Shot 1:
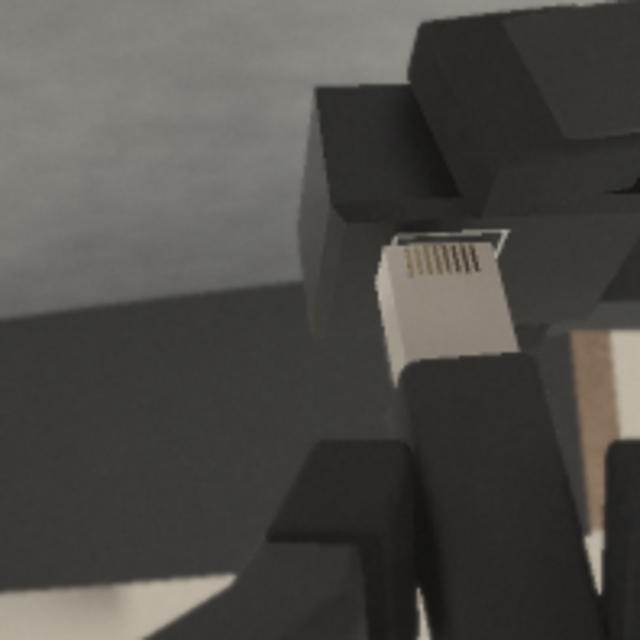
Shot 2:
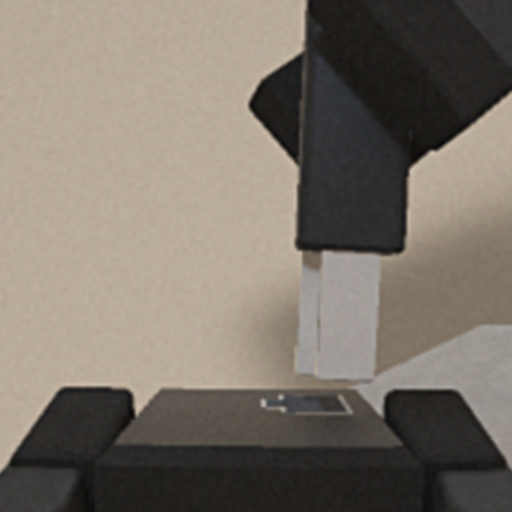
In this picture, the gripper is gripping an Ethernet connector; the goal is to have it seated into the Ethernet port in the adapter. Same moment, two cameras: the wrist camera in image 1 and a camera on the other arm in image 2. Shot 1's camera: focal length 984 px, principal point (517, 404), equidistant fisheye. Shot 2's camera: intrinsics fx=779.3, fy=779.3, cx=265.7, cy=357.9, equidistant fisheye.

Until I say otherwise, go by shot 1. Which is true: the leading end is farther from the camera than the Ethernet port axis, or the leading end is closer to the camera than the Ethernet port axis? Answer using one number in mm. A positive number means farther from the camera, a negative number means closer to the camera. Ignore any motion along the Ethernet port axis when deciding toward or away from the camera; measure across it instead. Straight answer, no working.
-4.1

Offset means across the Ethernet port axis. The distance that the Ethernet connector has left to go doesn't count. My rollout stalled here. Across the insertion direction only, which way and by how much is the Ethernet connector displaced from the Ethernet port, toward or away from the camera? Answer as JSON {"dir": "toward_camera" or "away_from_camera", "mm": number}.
{"dir": "toward_camera", "mm": 4.1}

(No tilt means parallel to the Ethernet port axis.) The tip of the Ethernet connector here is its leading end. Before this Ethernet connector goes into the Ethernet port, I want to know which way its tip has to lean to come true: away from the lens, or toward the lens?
Toward the lens

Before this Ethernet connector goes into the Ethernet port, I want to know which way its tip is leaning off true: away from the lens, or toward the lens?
Away from the lens

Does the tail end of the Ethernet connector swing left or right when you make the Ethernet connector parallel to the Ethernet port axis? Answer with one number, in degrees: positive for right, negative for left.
-1

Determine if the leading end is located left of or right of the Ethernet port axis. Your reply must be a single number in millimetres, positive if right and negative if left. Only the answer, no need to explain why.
-1.6

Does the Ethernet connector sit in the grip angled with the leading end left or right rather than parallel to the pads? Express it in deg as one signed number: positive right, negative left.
-12
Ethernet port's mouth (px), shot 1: (445, 251)
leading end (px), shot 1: (432, 259)
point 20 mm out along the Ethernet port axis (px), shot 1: (480, 414)
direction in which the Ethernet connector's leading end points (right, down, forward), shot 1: [-0.22, -0.89, 0.40]
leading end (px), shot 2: (340, 375)
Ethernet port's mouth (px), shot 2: (313, 403)
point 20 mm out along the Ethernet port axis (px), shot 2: (315, 234)
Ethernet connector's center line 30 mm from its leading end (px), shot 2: (352, 130)
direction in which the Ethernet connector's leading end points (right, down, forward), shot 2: [-0.05, 0.99, 0.10]
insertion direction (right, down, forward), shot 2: [-0.01, 0.99, 0.10]
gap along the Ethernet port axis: 3.1 mm
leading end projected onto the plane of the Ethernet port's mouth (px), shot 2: (340, 400)
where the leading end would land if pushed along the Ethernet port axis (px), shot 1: (427, 235)
